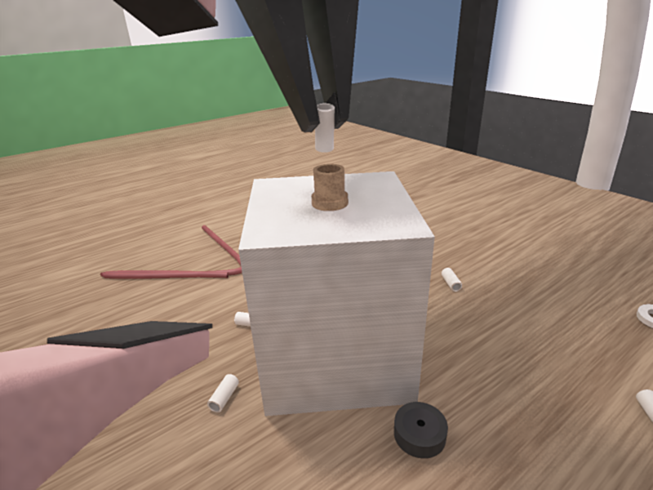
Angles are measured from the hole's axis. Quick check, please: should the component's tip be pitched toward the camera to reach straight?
Yes
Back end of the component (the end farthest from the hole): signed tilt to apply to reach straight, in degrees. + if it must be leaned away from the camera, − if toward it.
11°
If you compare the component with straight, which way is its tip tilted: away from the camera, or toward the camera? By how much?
Away from the camera, 11 degrees
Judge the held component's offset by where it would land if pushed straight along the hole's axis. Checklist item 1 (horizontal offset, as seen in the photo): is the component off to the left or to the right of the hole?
Left
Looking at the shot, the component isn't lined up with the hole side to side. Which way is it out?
Left
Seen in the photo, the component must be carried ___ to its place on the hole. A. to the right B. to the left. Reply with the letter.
A
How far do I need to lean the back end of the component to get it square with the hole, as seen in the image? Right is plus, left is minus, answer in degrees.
-2°
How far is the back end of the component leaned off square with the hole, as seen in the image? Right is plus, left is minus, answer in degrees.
2°
